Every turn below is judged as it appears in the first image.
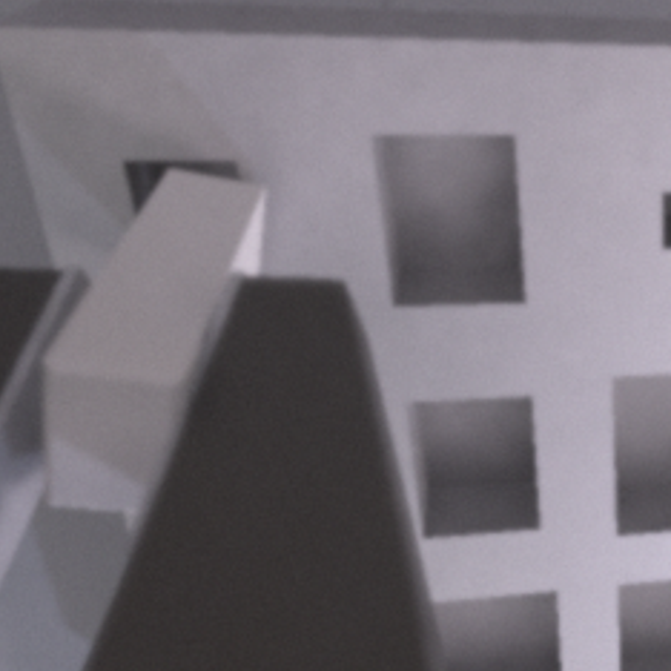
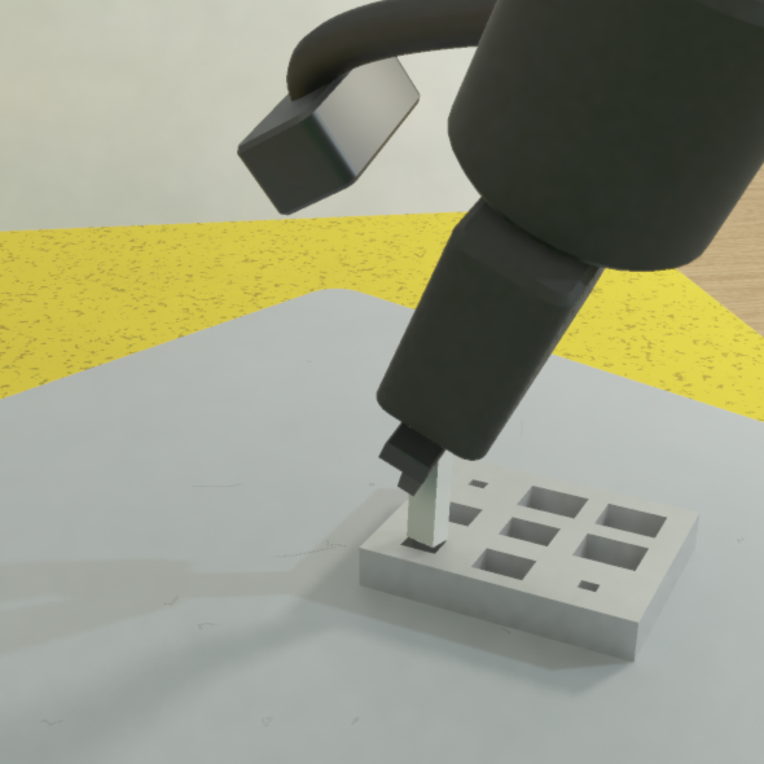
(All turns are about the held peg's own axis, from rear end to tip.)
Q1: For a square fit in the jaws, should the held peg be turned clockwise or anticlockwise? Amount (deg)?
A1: Anticlockwise, 14°

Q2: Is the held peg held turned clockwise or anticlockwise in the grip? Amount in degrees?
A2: Clockwise, 14°
